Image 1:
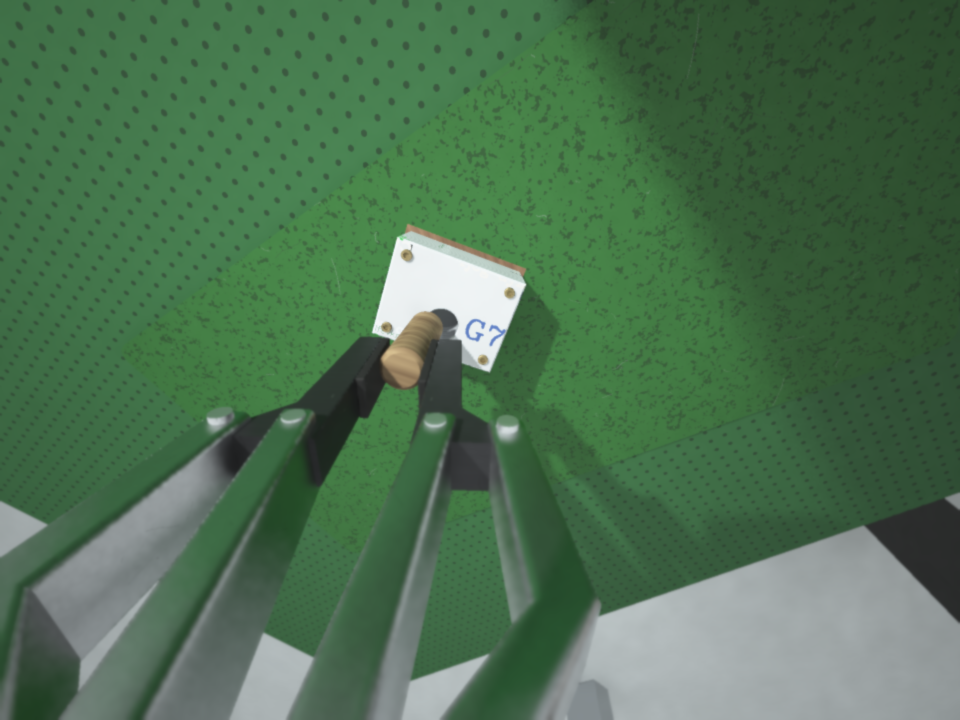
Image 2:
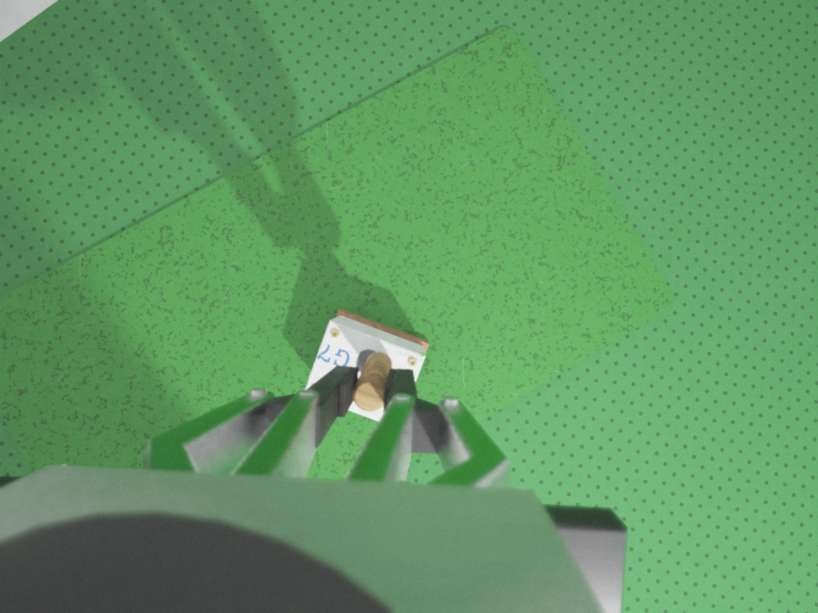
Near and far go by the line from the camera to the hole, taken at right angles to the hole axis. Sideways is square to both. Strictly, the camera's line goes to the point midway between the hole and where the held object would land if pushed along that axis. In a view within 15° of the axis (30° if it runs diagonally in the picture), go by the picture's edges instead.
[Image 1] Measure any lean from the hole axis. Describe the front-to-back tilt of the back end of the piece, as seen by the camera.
Leaning toward the camera

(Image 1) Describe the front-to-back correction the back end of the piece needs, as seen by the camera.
Leaning away from the camera

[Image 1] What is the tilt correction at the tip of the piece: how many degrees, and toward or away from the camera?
2° toward the camera

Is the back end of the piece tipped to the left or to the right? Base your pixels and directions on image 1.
left

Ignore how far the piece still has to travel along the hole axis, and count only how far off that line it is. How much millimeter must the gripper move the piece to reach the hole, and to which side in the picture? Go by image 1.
5.9 mm to the right

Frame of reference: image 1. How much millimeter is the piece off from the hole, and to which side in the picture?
5.9 mm to the left
